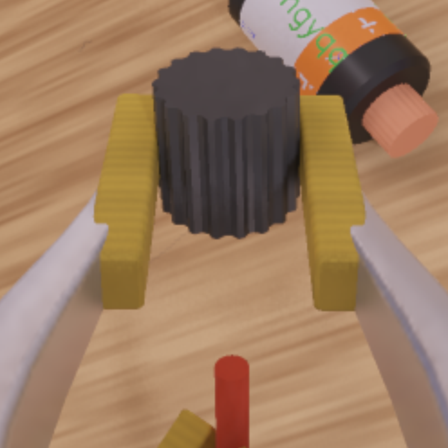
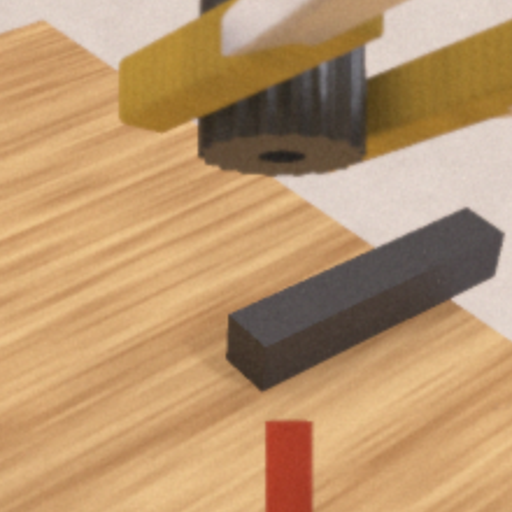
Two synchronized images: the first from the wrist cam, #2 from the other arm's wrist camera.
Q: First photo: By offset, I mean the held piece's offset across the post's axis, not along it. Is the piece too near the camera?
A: No
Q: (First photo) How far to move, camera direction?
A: 1.2 mm toward the camera.
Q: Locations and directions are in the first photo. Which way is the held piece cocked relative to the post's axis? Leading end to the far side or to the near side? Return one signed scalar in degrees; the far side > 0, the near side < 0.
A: 1.0
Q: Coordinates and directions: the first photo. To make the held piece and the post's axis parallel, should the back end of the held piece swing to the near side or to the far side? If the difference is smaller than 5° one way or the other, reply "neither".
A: neither
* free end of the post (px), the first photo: (231, 367)
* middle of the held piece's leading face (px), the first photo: (229, 195)
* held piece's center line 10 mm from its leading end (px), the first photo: (227, 132)
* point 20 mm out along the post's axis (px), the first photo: (230, 258)
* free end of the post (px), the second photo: (289, 421)
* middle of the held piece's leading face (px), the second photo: (282, 156)
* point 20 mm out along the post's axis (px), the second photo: (289, 240)
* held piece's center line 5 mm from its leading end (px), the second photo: (282, 112)
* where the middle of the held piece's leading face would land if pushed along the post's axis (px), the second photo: (282, 422)
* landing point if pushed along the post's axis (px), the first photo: (231, 361)
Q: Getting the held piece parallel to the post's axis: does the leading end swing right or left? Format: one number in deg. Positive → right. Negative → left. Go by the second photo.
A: -0.1
